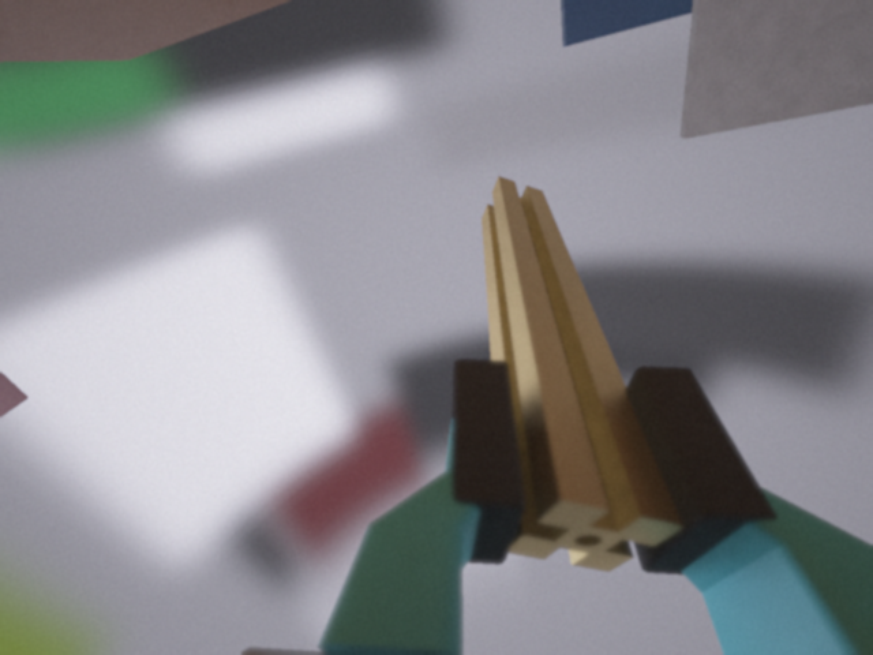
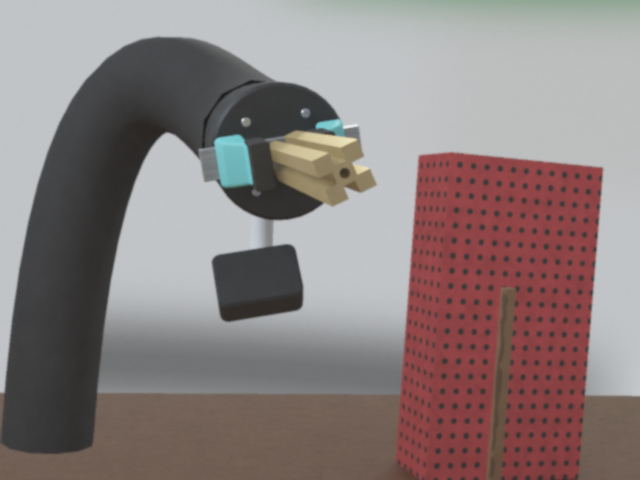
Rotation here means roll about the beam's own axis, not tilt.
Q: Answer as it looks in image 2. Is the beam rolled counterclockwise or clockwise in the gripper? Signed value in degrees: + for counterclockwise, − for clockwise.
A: +16
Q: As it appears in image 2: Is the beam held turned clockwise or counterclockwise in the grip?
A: counterclockwise
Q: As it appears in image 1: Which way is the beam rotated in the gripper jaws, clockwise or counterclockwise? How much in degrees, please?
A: 16° clockwise
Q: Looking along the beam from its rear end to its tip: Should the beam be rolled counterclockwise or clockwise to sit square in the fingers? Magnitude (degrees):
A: 16° counterclockwise
